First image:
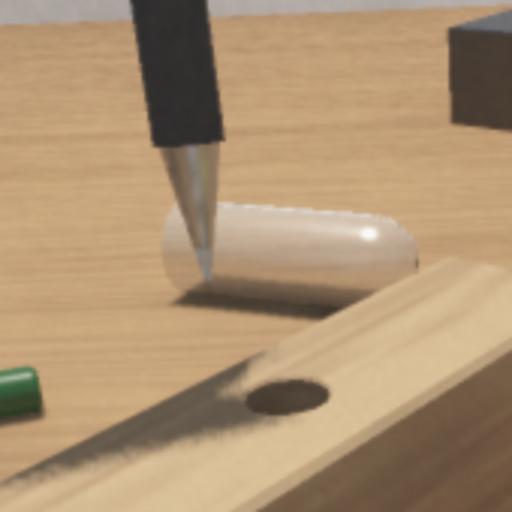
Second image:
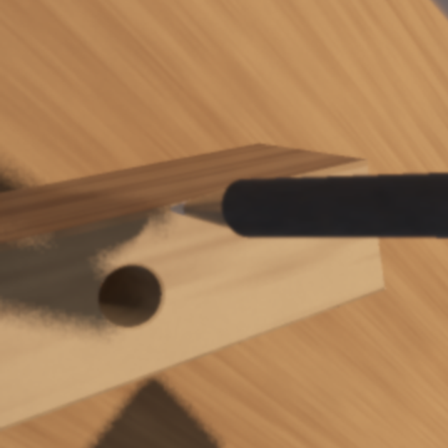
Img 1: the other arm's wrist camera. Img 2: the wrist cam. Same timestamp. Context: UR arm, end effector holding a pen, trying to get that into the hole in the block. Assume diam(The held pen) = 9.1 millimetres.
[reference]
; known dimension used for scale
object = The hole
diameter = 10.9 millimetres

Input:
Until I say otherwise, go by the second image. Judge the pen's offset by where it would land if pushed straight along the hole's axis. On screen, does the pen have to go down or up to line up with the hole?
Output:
Down
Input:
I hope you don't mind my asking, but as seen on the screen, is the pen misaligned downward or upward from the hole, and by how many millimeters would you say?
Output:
Upward, 15.8 mm
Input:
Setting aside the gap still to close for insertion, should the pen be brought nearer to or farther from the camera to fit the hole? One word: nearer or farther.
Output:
farther
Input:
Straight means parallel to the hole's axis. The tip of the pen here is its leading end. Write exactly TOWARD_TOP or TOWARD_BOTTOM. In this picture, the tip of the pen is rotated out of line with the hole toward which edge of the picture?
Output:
TOWARD_BOTTOM
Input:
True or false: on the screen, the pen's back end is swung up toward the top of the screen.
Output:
True
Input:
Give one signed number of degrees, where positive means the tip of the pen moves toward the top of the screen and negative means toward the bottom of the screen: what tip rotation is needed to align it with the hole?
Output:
9
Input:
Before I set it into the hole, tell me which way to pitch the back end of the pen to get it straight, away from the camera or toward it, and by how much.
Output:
Toward the camera by 2°
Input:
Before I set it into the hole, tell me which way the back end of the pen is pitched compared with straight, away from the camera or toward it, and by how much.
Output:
Away from the camera by 2°
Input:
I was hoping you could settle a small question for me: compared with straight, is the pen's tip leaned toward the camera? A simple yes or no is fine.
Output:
Yes
